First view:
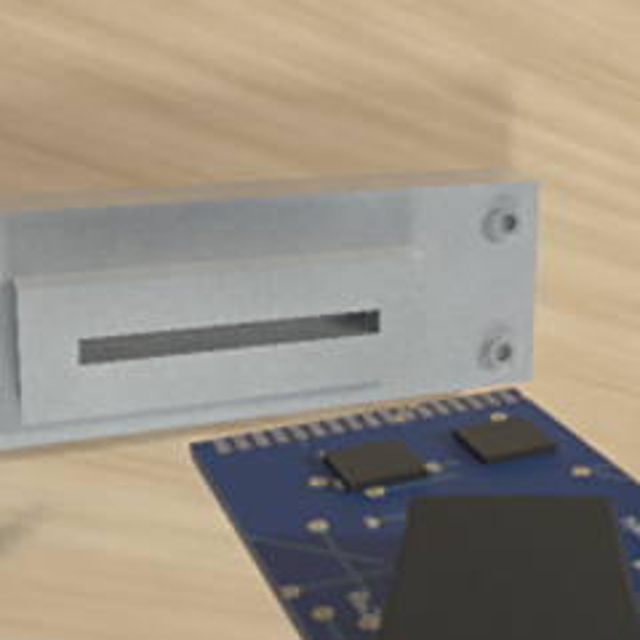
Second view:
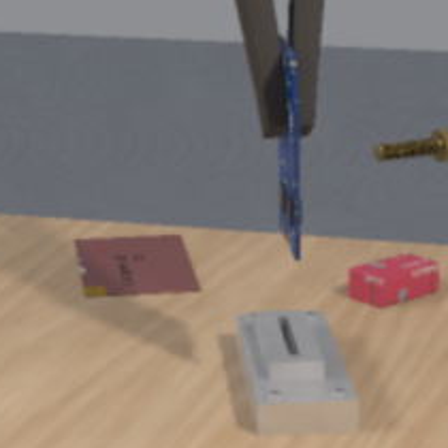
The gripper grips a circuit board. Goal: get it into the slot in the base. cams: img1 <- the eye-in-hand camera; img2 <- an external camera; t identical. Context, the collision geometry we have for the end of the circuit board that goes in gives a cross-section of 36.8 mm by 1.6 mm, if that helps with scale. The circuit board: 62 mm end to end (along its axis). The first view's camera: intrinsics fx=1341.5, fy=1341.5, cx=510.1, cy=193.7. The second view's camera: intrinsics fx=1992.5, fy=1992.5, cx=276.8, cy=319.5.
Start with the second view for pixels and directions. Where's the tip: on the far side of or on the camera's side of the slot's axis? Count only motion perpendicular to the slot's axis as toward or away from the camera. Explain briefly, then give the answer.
The second view: tip at [289, 243], slot at [288, 335]
The first view: tip at [360, 419], slot at [236, 336]
Let g be the gap along the axis, d the offset away from the second view's camera, and s the offset to the right in the second view
s ≈ 0.7 mm
In the second view it looks 28.6 mm out along the axis: 0.95 g + 0.32 d = 28.6
In the first view it looks 4.6 mm across the axis (right is positive): -0.75 d + 0.66 s = 4.6
Solving: g = 32.0 mm, d = -5.5 mm
Answer: camera's side
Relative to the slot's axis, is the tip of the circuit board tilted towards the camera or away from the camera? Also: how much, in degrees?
1° away
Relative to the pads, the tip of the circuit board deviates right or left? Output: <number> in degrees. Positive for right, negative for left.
0
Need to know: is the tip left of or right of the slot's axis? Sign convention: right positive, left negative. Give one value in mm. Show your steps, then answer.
Tip at [289, 243], slot at [288, 335]
Gap along the axis ≈ 32.1 mm
Pushed straight in, it lands at [290, 340]
Its miss has a component of 2.1 px right
Scale that way ≈ 3.15 px/mm
Offset = 2.1 / 3.15 = 0.7 mm
Answer: 0.7
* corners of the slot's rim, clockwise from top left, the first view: [78, 339], [380, 309], [379, 333], [78, 365]
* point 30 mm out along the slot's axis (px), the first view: [304, 420]
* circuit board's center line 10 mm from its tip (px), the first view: [394, 455]
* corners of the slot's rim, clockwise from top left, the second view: [277, 316], [287, 316], [299, 354], [289, 355]
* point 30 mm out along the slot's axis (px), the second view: [287, 244]
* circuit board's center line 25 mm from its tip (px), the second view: [289, 165]
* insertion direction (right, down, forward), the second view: [0.01, 0.95, 0.31]
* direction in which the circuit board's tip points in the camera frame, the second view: [0.01, 0.94, 0.33]
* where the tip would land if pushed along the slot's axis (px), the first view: [279, 331]
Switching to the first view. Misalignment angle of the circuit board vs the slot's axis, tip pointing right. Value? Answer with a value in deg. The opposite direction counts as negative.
-1
